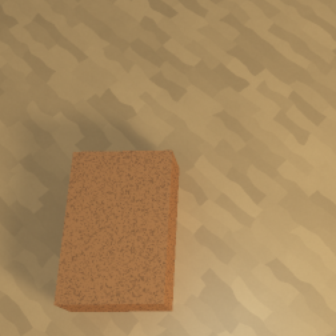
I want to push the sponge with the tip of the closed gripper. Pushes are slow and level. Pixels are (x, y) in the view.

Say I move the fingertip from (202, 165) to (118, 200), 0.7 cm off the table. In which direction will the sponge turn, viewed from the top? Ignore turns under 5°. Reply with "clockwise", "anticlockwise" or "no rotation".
anticlockwise
